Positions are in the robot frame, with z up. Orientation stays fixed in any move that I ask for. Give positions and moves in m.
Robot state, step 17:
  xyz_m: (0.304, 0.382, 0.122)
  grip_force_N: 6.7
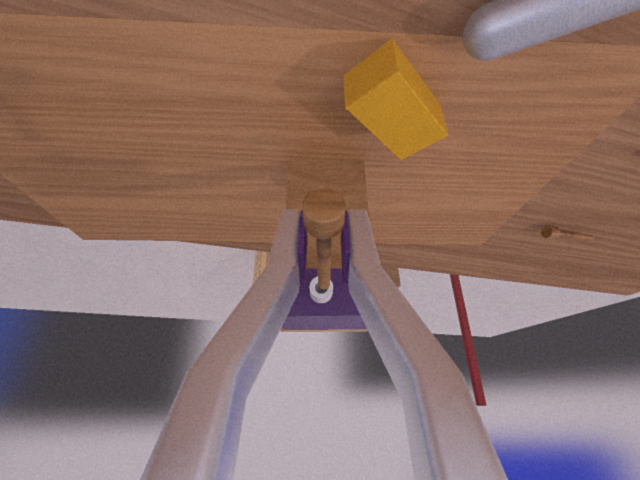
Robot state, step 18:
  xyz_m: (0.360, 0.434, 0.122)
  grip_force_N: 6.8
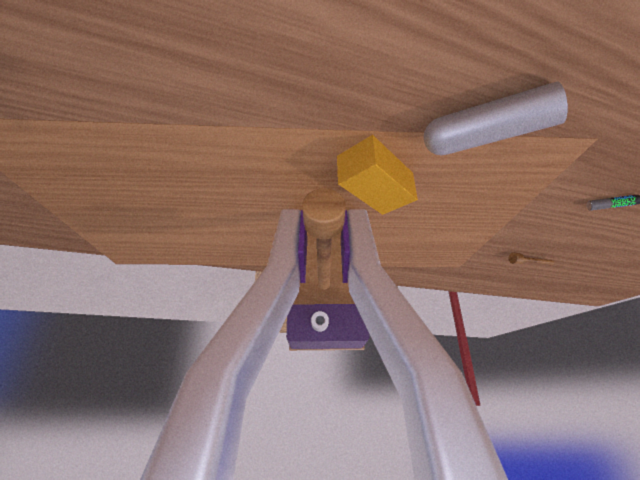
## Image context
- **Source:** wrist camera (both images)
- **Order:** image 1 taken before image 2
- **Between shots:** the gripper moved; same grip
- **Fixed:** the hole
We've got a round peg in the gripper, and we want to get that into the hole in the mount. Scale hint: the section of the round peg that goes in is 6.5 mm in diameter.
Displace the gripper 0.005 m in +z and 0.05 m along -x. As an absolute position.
(0.310, 0.434, 0.127)
